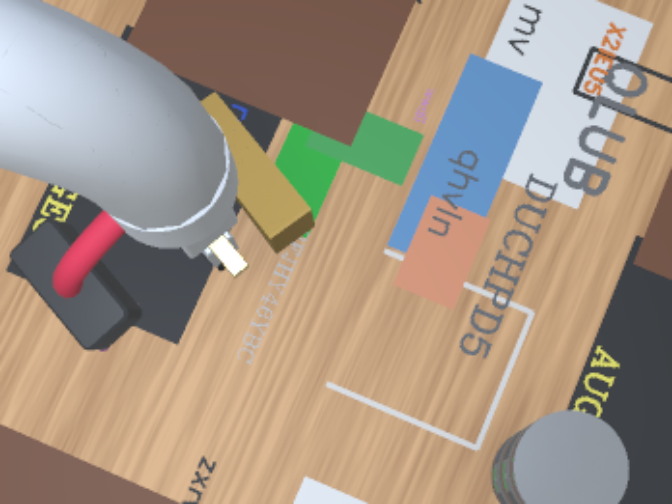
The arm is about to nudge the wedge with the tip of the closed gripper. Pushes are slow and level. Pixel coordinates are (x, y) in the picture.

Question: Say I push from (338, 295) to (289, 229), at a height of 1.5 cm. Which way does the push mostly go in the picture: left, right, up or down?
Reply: up

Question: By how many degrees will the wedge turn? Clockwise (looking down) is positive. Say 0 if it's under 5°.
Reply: 0
